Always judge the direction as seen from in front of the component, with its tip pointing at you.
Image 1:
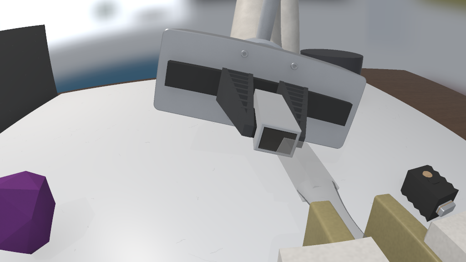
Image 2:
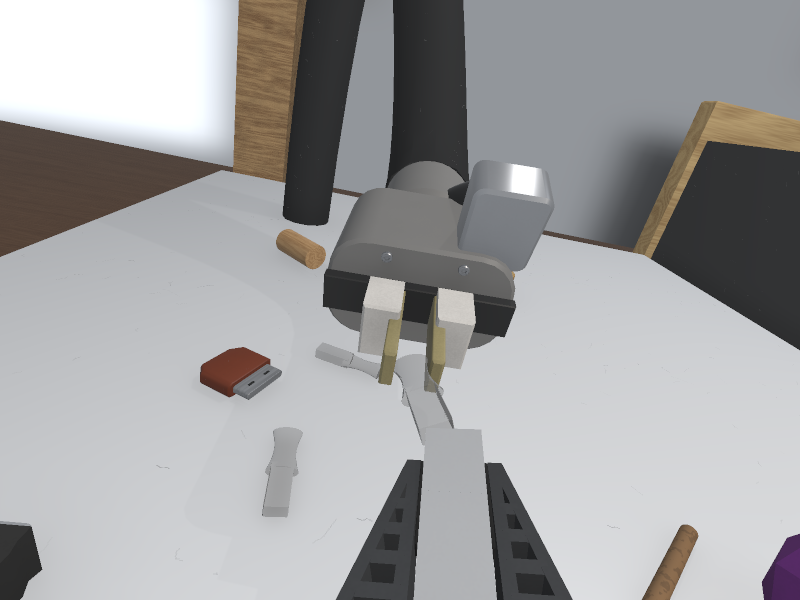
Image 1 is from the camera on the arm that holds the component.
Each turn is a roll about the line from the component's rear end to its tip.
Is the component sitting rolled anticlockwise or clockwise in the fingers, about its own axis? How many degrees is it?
Anticlockwise, 22 deg
